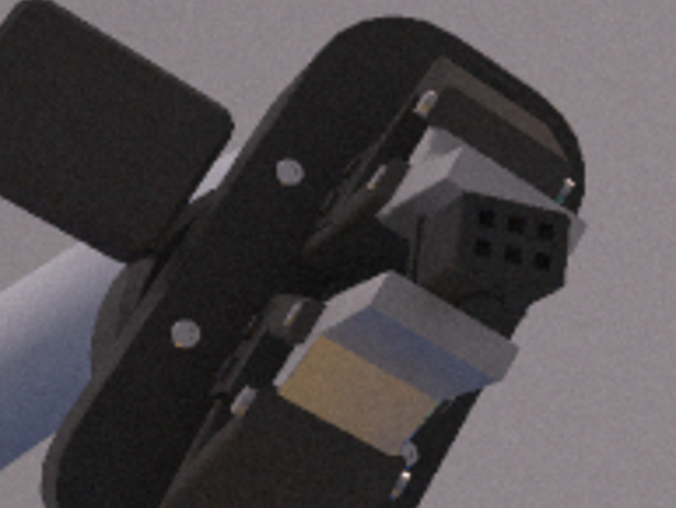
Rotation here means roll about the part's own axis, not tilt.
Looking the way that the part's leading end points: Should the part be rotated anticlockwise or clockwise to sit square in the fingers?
anticlockwise
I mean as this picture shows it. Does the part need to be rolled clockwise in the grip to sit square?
yes
